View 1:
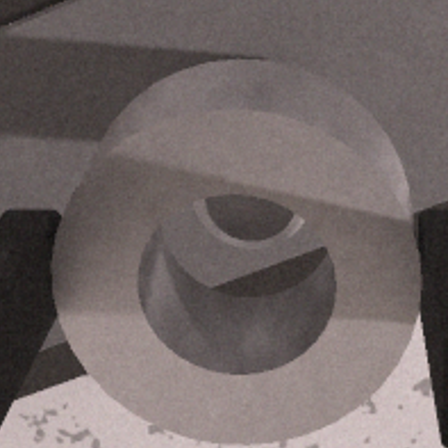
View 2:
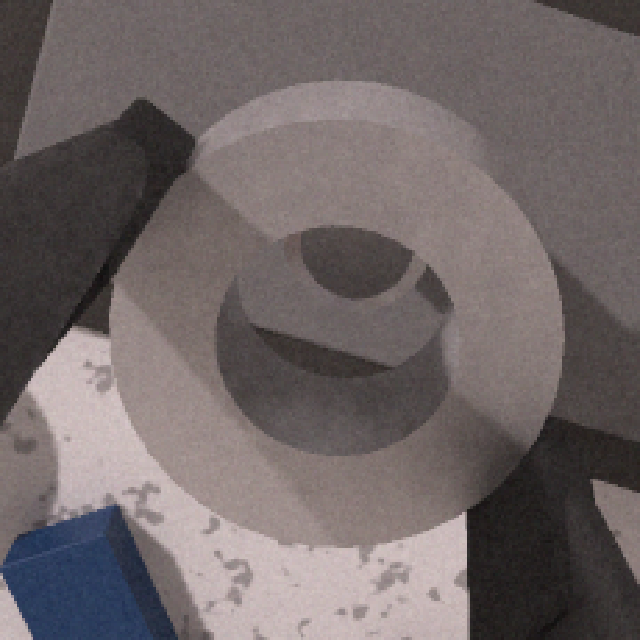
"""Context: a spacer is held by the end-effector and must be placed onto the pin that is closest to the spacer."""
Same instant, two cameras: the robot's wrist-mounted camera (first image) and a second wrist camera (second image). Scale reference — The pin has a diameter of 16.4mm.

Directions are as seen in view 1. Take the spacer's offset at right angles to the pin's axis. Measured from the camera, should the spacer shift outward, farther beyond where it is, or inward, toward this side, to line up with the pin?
Outward
